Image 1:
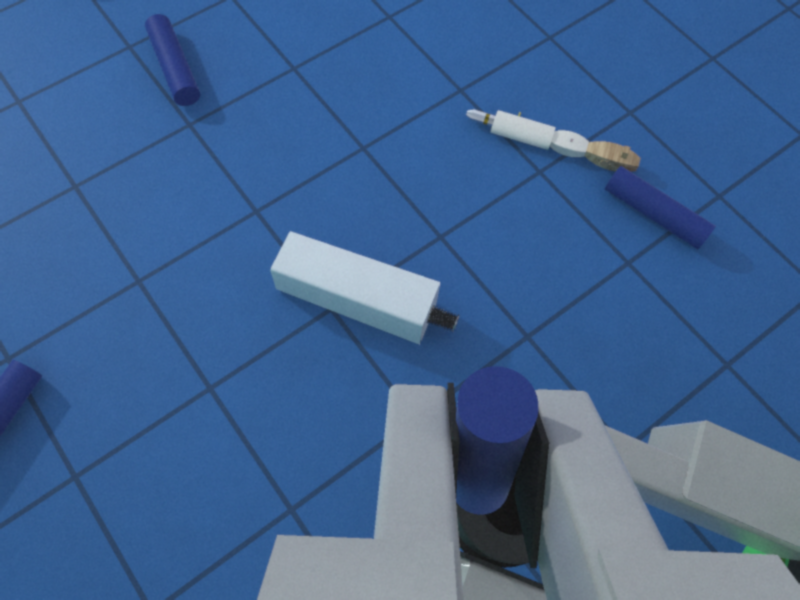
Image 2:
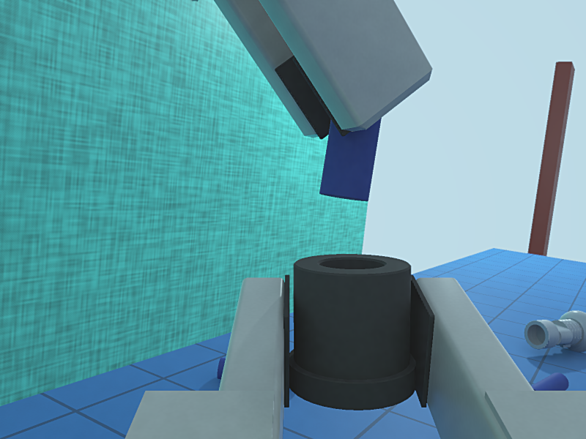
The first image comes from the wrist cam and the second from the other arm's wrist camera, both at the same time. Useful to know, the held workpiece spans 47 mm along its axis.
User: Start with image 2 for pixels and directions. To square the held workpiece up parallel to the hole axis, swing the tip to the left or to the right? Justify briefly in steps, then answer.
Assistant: Tip at (343, 197)
10 mm back along its center line: (349, 157)
If it were straight, that would be at (343, 156)
The difference has a component of 6.1 px to the right
At about 4.08 px/mm, that's 6.1 / 4.08 = 1.5 mm
Its tail end leans asin(1.5 / 10) = 9° that way, so its tip points to the left
Answer: right
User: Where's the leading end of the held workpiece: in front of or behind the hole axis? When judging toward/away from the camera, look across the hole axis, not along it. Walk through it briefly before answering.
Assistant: Tip at (343, 197), hole at (351, 262)
Gap along the axis ≈ 14.7 mm
Pushed straight in, it lands at (343, 256)
Its miss has a component of 6.7 px away from the viewer
Scale that way ≈ 0.7 px/mm
Offset = 6.7 / 0.7 = 9.6 mm
Answer: behind
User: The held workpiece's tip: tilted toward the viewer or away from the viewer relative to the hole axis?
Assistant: toward
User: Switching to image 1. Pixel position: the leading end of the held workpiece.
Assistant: (479, 484)
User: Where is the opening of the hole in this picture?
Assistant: (515, 500)
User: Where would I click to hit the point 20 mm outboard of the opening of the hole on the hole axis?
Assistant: (529, 495)
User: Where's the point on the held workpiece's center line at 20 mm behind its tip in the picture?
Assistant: (485, 456)
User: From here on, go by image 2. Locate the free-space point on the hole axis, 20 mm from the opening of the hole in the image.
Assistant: (352, 176)
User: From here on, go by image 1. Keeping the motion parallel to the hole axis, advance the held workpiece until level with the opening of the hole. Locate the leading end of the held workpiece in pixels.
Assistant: (473, 489)
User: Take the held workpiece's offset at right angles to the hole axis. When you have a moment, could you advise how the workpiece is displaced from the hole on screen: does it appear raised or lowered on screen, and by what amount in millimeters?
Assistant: Raised, 2.5 mm
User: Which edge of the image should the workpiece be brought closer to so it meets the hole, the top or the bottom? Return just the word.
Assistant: bottom
